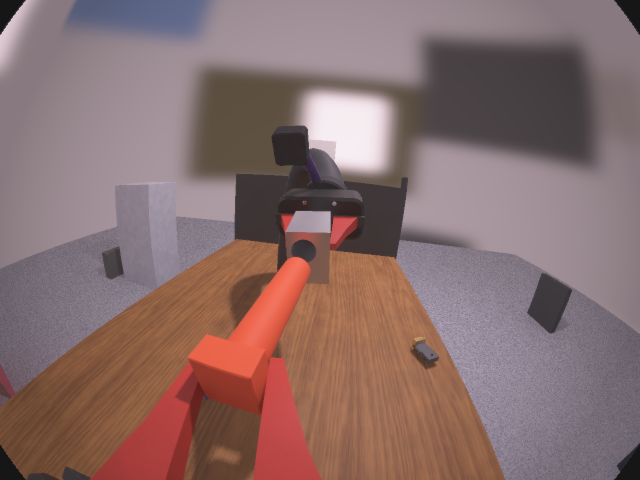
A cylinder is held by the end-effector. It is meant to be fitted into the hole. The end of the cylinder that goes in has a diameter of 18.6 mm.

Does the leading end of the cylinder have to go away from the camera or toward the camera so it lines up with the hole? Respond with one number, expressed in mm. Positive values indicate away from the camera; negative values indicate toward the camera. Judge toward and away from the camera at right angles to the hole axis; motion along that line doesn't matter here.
-2.1
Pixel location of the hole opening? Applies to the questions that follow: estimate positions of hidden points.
[303, 251]
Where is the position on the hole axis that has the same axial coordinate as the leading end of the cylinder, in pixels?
[299, 267]
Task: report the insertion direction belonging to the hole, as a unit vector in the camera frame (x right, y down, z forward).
[0.04, -0.39, 0.92]
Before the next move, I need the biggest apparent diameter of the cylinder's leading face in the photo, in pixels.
28 px
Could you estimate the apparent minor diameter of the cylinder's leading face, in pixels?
24 px
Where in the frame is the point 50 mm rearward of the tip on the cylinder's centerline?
[270, 314]
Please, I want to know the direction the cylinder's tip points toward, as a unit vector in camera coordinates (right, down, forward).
[0.17, -0.32, 0.93]
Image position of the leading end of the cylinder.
[296, 270]
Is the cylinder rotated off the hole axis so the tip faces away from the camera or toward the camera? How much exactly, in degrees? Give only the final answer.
away, 2°
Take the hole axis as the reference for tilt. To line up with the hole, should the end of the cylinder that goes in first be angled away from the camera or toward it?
toward
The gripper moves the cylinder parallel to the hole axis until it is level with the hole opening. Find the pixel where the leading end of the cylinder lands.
[301, 253]
